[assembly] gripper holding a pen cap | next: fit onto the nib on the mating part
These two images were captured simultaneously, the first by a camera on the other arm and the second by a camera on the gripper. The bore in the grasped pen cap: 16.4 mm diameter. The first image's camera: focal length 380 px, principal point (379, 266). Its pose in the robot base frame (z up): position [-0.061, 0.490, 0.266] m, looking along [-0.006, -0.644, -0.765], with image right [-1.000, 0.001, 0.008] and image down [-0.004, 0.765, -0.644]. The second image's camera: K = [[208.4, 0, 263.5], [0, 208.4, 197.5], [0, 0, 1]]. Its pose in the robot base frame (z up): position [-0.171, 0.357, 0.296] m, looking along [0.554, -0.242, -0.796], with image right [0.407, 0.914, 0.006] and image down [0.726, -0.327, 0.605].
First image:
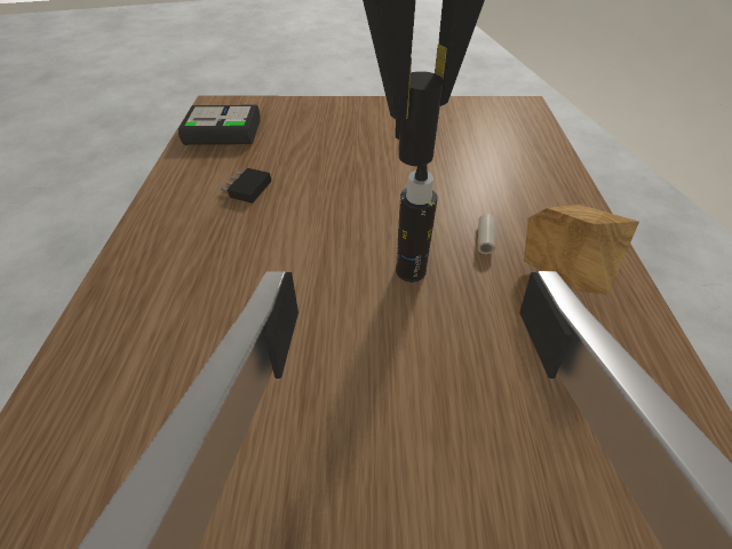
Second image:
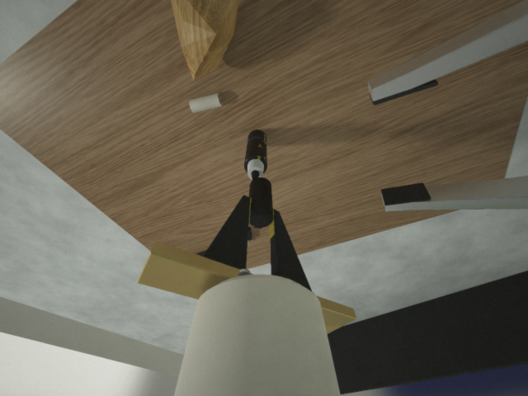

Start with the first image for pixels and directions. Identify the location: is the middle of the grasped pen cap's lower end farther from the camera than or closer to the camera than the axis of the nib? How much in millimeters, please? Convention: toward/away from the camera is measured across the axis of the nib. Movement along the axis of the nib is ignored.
3.8 mm closer
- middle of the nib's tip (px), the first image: (422, 163)
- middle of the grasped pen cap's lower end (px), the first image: (415, 156)
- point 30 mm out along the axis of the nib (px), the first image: (428, 111)
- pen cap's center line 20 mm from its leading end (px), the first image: (418, 120)
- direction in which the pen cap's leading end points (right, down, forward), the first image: [-0.01, 0.64, 0.77]
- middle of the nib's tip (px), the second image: (255, 179)
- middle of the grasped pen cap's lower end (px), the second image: (260, 186)
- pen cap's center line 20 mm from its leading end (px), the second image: (260, 200)
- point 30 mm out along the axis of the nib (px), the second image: (253, 200)
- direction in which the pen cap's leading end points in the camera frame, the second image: [-0.01, -0.60, 0.80]
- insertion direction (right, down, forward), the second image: [-0.01, -0.60, 0.80]
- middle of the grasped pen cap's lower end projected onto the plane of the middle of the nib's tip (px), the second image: (260, 182)
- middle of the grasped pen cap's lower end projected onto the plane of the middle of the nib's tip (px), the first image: (414, 166)
